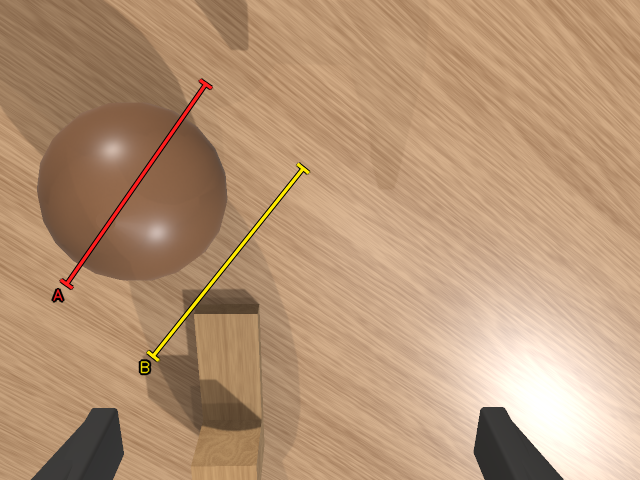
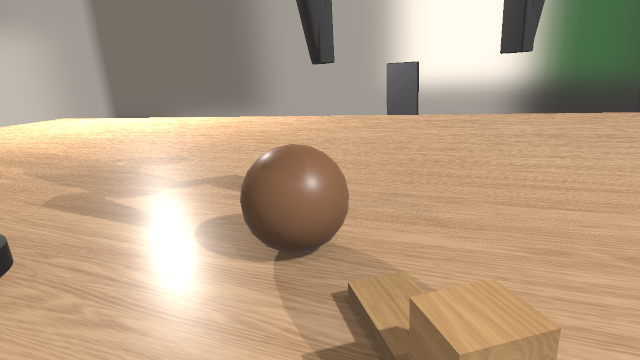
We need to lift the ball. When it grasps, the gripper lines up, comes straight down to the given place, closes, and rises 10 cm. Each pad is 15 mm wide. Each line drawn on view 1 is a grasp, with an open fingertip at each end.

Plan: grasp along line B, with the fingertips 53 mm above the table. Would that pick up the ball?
No.
